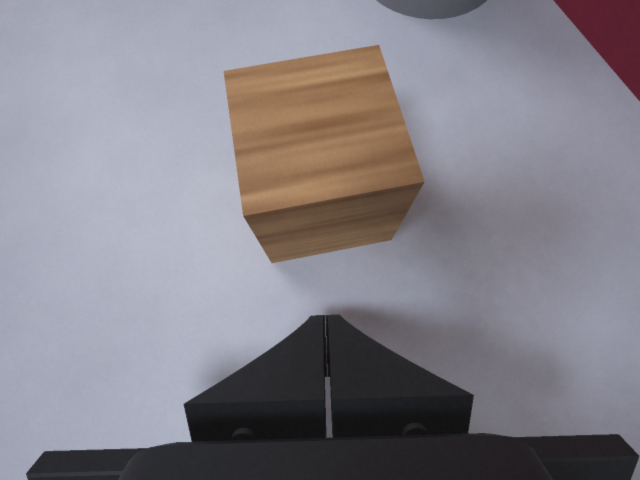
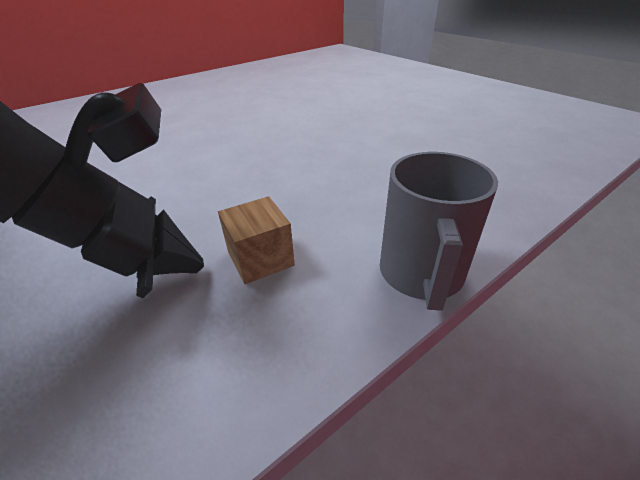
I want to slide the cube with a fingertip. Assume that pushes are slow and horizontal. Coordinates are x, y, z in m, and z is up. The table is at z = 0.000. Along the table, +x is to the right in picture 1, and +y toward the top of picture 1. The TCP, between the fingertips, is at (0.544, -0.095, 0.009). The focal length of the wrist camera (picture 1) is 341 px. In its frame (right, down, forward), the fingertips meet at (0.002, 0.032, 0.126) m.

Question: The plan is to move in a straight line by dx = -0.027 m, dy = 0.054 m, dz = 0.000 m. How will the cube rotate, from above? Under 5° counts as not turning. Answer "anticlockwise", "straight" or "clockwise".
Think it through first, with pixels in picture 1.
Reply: The push goes from (325, 326) to (261, 196).
In picture 1, it goes mostly up.
The center of mass is at (319, 167). Projected to the push's height, it's at (319, 188).
The push's line passes left of the center of mass.
Pushing up, left of the center of mass, turns it clockwise.
Answer: clockwise

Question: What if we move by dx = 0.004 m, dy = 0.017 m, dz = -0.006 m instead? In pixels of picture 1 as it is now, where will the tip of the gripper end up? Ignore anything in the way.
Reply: (335, 285)

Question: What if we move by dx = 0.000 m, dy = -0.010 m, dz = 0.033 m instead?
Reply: (325, 353)

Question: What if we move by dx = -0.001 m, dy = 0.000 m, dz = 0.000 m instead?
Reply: (322, 326)

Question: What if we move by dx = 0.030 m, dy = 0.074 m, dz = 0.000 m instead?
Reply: (393, 151)
